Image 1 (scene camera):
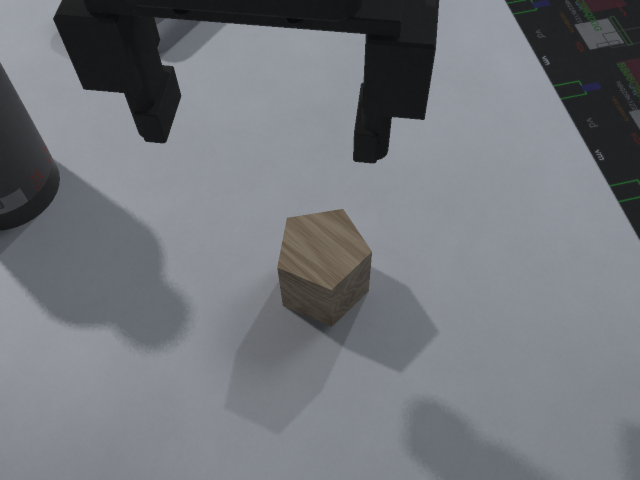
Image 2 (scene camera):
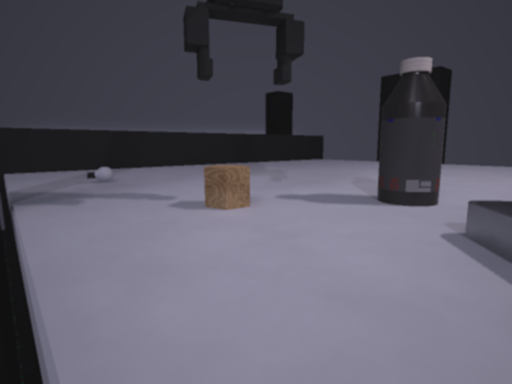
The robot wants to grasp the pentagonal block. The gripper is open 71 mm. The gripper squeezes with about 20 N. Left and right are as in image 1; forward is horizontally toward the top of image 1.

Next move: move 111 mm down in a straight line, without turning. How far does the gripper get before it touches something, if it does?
About 87 mm
